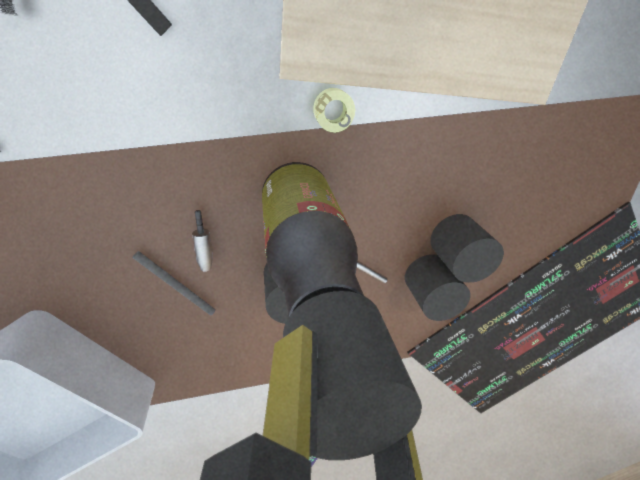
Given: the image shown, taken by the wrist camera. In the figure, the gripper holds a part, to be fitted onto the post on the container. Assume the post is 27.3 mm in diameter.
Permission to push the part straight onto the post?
Yes. It's lined up and straight, so push it straight on.
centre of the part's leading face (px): (332, 329)
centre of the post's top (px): (329, 317)
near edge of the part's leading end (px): (322, 293)
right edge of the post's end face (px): (366, 306)
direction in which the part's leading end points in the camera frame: [-0.18, -0.51, 0.84]
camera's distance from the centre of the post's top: 12.1 cm
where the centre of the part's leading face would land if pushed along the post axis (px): (329, 317)
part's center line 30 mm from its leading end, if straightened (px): (356, 417)
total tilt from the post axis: 0°
